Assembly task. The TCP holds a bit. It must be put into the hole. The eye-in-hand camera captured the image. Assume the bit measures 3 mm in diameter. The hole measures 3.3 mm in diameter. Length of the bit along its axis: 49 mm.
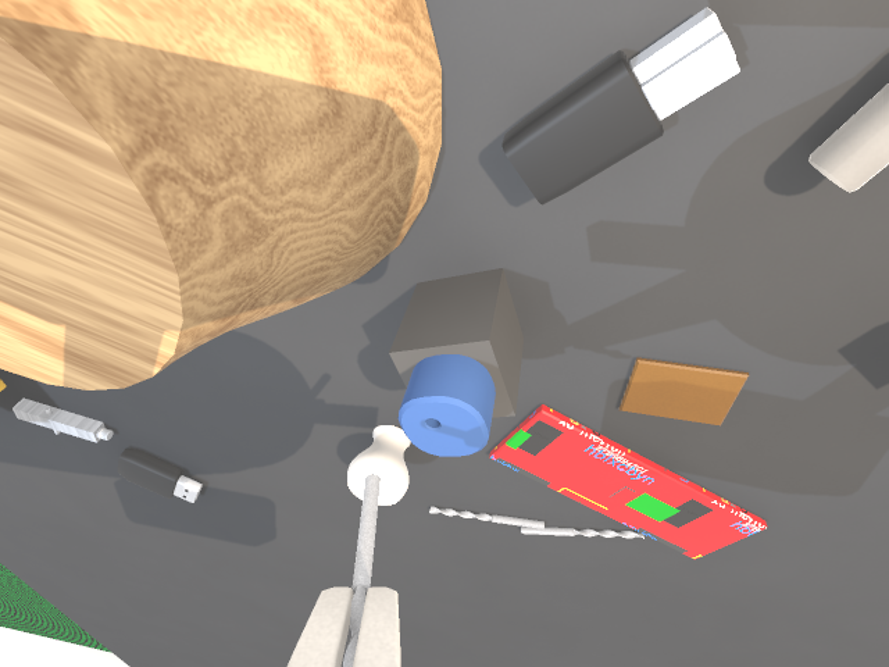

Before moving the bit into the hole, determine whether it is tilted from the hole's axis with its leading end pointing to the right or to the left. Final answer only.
left
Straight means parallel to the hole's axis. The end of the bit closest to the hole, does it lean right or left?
It leans left.
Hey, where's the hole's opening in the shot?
(432, 424)
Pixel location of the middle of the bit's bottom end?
(373, 477)
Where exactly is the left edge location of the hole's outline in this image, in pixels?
(425, 422)
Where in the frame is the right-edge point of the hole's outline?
(439, 426)
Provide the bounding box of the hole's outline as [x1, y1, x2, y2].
[425, 419, 439, 429]
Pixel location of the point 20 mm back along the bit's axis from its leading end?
(362, 577)
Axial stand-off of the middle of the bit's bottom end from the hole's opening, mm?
17.2 mm
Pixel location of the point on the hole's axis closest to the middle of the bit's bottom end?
(415, 489)
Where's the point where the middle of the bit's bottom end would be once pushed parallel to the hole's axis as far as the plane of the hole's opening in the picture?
(395, 413)
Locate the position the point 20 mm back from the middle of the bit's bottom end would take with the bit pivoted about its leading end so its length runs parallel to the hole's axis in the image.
(339, 575)
